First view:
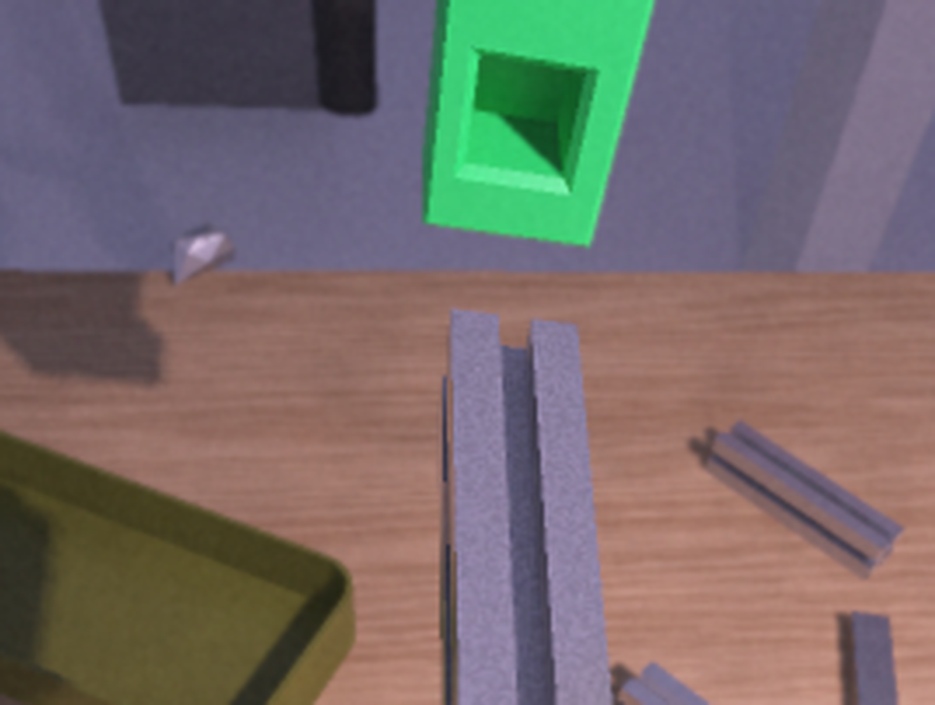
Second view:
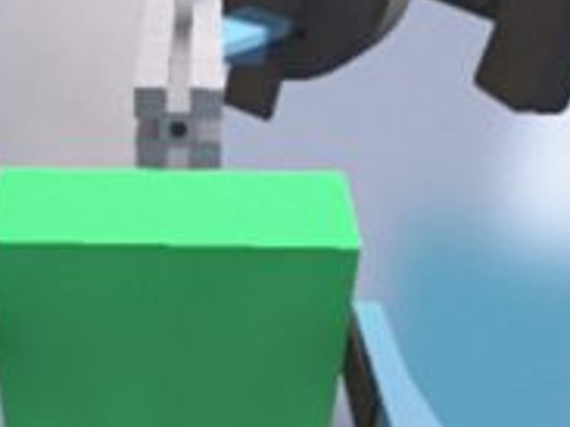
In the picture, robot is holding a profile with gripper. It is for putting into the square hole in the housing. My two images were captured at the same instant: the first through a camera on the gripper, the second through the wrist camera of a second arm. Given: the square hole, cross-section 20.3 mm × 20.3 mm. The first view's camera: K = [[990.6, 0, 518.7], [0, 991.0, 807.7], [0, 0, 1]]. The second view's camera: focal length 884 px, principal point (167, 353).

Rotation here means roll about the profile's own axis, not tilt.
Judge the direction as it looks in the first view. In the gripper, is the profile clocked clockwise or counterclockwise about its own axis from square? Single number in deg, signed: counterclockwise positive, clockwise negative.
-11
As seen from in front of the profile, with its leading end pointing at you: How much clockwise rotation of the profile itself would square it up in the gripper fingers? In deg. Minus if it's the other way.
11
